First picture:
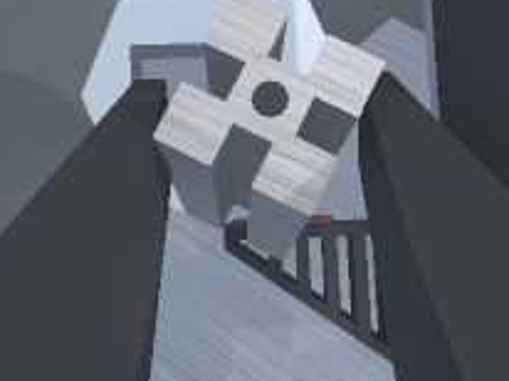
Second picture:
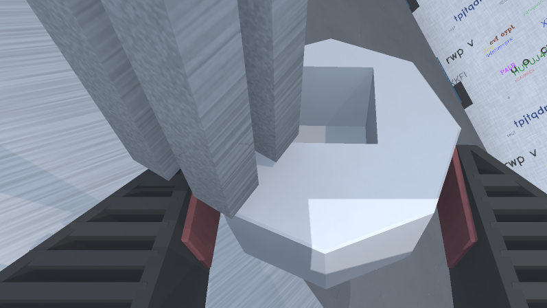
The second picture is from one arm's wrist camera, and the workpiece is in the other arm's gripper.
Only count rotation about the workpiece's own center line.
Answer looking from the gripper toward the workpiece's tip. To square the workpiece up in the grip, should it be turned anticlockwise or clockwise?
Anticlockwise
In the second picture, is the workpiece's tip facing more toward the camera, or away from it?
Away
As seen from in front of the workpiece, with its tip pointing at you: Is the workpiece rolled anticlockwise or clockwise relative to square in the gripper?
Anticlockwise
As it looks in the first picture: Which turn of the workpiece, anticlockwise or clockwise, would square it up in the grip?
Anticlockwise
